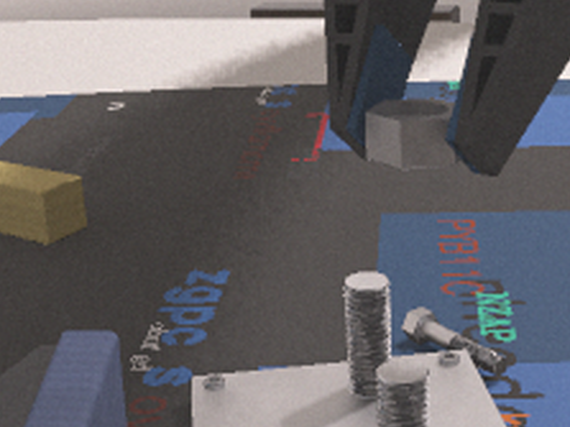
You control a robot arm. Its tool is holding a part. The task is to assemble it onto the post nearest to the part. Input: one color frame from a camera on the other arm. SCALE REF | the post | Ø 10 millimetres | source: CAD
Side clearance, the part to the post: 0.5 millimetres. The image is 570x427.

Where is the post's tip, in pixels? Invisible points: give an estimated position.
(402, 370)
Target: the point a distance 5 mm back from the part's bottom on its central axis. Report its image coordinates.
(418, 128)
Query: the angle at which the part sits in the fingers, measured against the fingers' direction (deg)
35.9°
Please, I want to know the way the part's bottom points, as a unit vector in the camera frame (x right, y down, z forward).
[0.04, 0.93, 0.35]
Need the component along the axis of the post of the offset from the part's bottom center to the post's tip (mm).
38 mm
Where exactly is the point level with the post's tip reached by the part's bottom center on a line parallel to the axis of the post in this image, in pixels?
(421, 350)
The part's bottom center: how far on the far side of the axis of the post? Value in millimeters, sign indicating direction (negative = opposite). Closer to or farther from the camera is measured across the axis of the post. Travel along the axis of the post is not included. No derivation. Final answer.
8
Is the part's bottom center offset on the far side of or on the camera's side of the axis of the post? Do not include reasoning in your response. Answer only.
Far side
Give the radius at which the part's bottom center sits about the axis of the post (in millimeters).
8 mm
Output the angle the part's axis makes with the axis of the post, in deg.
1.9°
